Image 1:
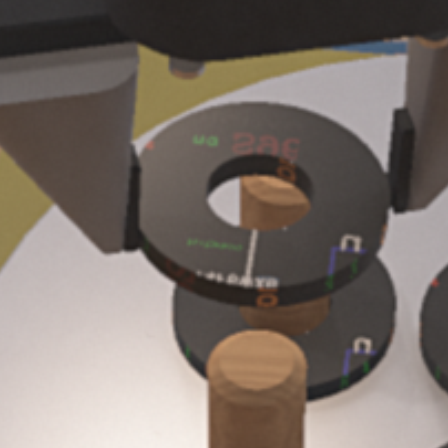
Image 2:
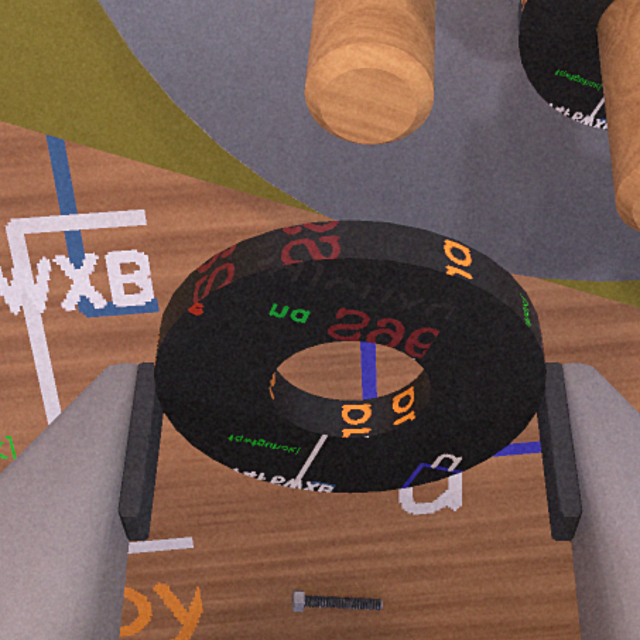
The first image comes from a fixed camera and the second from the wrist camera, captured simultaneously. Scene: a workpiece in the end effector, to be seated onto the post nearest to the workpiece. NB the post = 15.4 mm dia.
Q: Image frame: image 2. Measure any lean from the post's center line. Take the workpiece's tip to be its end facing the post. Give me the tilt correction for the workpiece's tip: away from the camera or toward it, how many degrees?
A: Toward the camera, 2°
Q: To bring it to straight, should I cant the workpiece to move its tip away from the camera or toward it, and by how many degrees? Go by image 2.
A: Tip toward the camera, 2°
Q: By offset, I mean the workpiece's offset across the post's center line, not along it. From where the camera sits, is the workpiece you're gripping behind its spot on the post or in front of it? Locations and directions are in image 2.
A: Behind
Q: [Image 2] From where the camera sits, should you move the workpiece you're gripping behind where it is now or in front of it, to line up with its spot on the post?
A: In front
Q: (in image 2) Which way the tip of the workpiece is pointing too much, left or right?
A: It points too much to the left.
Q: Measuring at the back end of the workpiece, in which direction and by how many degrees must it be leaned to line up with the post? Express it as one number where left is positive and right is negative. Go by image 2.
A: +3°
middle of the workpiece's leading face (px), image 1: (258, 214)
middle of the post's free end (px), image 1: (257, 360)
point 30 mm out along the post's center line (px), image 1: (258, 232)
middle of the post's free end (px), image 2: (368, 107)
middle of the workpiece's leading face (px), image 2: (350, 353)
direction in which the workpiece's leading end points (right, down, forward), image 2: [0.00, -0.81, 0.59]
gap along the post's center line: 35.4 mm
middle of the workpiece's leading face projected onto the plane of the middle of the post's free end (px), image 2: (366, 114)
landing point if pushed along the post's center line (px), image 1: (257, 366)
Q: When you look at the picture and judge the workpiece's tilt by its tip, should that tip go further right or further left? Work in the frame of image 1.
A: The tip should go further right.
